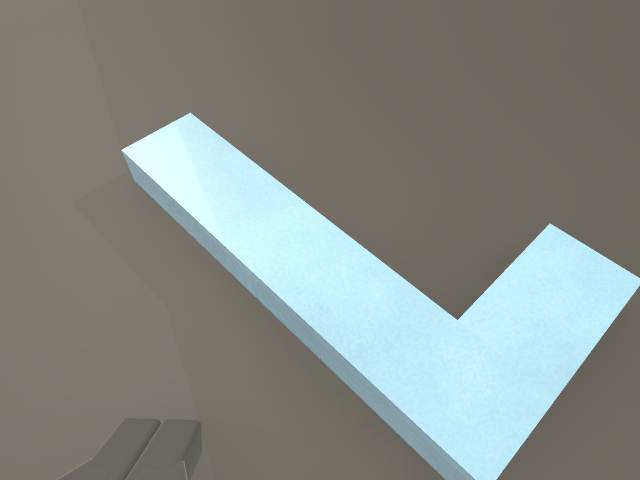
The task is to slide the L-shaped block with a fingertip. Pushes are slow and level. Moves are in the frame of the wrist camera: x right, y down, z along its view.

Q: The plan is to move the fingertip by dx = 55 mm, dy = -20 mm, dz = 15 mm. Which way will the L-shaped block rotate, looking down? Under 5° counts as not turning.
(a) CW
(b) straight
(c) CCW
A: c
